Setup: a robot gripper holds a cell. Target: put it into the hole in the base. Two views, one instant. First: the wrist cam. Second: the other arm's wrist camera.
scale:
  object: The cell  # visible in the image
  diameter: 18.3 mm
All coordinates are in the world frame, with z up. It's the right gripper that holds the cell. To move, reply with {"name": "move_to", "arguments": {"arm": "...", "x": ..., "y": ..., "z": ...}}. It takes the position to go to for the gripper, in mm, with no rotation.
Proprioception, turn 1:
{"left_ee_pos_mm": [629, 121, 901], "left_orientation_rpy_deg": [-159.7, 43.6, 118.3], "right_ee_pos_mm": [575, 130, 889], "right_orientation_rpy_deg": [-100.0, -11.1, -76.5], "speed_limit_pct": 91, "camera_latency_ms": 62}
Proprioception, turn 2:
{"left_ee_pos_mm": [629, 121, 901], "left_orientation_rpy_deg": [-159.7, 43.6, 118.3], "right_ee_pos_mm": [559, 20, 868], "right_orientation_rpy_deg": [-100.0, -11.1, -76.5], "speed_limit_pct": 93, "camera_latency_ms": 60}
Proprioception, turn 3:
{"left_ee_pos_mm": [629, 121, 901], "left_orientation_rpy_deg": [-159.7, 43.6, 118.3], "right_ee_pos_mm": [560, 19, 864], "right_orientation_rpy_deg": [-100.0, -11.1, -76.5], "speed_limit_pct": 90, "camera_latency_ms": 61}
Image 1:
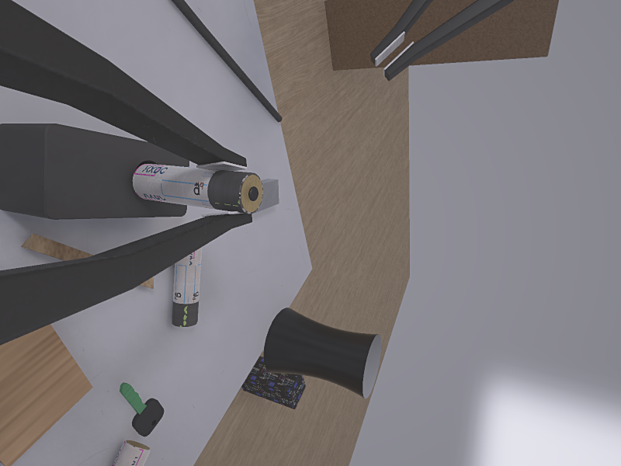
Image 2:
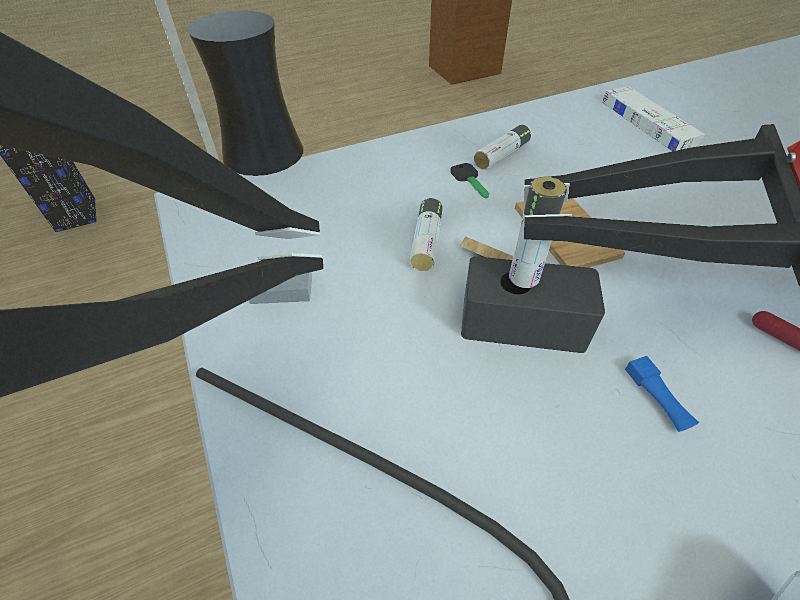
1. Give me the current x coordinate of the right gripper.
560 mm
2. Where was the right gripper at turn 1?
[575, 130, 889]
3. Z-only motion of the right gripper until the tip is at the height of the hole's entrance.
{"name": "move_to", "arguments": {"arm": "right", "x": 560, "y": 19, "z": 860}}
